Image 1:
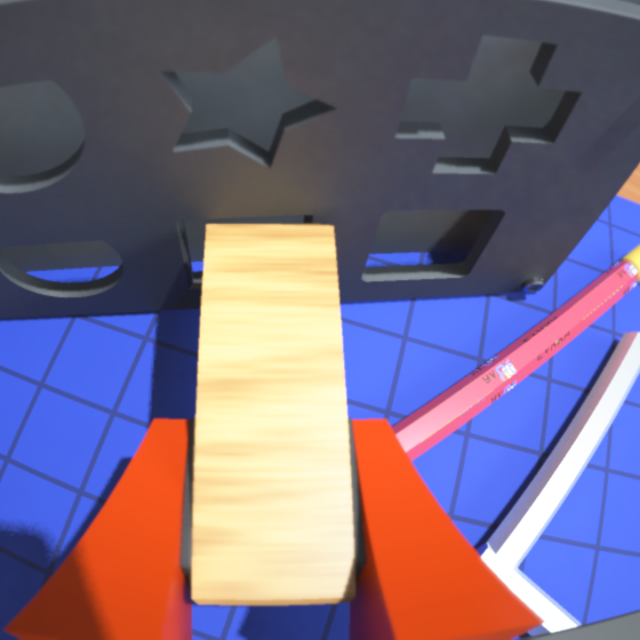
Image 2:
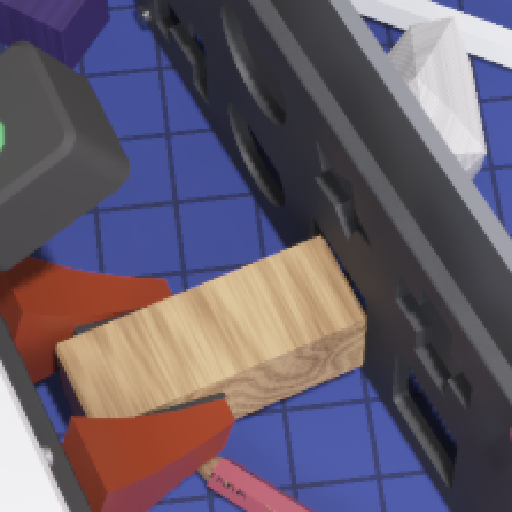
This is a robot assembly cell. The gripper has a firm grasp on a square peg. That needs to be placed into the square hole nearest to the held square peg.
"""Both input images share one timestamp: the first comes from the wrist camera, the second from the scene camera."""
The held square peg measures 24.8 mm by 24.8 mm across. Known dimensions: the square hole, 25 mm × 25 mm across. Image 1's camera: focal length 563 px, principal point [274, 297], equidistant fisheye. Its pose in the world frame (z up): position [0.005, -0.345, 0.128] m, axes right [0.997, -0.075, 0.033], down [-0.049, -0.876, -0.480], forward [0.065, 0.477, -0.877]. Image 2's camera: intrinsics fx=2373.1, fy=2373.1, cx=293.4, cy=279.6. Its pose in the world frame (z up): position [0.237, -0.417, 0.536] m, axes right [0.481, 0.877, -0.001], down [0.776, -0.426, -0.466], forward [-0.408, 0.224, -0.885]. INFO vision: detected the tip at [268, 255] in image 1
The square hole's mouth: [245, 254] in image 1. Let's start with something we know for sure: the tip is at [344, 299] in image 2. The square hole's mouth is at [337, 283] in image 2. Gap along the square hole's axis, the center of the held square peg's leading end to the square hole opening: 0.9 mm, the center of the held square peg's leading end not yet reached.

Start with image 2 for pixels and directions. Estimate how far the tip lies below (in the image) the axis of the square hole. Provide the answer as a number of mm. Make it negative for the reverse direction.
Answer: 4.2
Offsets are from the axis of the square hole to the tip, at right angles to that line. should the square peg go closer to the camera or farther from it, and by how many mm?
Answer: farther from the camera, 2.5 mm
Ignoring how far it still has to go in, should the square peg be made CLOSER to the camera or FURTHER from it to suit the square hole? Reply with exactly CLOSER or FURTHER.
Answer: FURTHER
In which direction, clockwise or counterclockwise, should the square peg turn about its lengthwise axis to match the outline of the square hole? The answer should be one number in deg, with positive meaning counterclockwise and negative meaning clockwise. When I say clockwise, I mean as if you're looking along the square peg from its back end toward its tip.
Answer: 0
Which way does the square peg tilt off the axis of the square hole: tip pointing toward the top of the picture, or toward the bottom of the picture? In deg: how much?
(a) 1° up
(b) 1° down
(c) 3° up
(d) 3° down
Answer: d
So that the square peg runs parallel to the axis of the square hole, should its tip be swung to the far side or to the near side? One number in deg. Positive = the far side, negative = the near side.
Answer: 1
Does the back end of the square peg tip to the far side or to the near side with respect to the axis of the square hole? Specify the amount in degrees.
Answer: 1° to the far side
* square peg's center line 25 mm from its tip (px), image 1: [269, 365]
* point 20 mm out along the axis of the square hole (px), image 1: [250, 339]
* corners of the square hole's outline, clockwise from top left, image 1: [181, 223], [308, 217], [299, 281], [192, 286]
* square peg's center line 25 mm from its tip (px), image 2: [250, 339]
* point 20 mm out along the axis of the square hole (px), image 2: [265, 319]
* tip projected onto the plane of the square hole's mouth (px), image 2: [347, 298]
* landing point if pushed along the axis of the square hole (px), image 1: [268, 252]
